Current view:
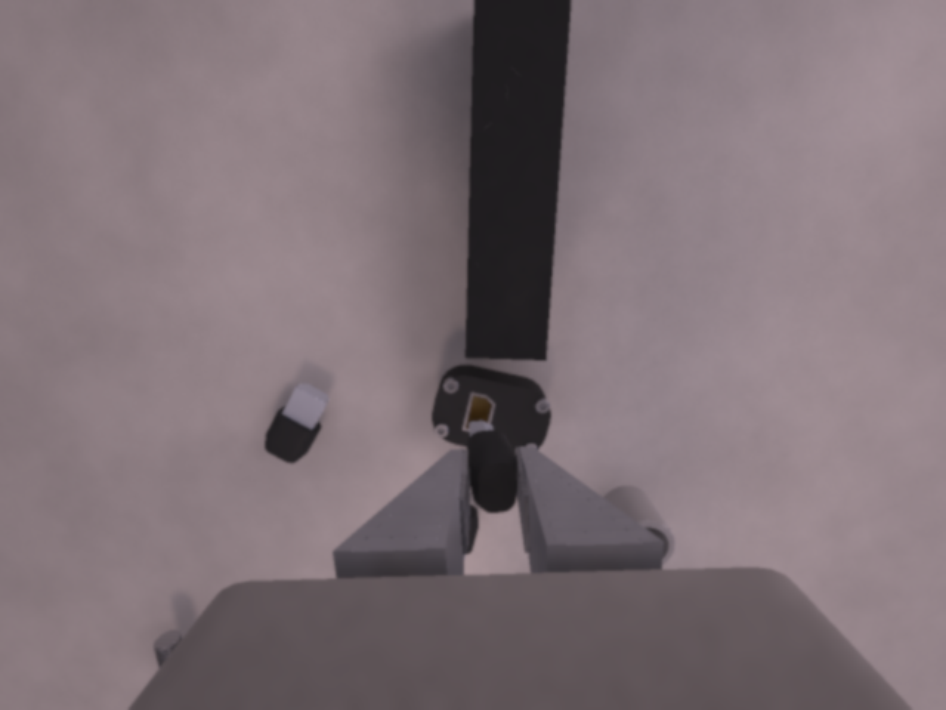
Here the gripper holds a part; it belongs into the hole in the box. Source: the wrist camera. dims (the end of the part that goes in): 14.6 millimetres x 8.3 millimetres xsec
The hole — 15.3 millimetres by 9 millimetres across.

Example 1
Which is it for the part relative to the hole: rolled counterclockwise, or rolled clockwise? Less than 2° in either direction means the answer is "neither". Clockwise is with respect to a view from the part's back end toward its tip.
Counterclockwise

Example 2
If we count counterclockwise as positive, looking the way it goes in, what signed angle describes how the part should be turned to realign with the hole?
-15°

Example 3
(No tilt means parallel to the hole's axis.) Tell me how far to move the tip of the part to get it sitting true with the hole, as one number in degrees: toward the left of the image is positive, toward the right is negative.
-8°

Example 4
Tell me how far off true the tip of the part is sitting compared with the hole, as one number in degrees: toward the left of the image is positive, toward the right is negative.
8°

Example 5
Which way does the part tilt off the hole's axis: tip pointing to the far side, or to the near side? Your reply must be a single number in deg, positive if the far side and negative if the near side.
1
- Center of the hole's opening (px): (479, 414)
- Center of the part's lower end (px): (481, 439)
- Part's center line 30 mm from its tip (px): (494, 480)
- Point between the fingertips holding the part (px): (492, 472)
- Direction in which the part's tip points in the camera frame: [-0.12, -0.22, 0.97]
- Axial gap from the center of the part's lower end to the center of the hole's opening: 25.6 mm
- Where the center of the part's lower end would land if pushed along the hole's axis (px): (481, 413)
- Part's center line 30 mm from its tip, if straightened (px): (481, 481)
